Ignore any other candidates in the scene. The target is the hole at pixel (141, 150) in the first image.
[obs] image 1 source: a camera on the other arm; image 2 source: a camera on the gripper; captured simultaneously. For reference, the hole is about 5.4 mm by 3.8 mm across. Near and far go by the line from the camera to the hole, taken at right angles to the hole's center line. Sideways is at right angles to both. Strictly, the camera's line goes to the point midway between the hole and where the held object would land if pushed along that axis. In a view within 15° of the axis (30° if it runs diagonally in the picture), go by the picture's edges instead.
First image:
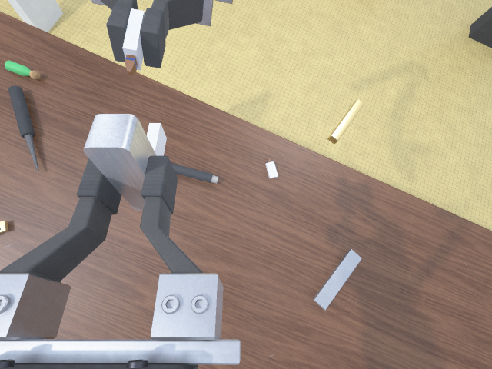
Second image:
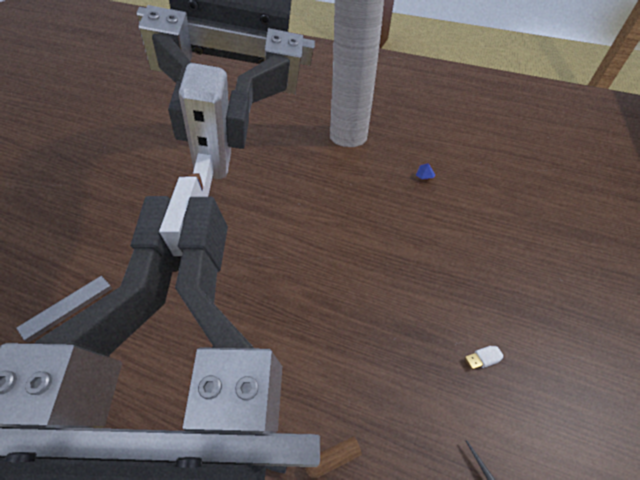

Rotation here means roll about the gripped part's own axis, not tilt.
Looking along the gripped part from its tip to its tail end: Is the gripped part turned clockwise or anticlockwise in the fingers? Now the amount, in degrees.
0°
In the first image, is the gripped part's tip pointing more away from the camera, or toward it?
Toward
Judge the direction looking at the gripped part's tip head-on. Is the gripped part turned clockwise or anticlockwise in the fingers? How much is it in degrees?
0°
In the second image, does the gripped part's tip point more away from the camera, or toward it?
Away
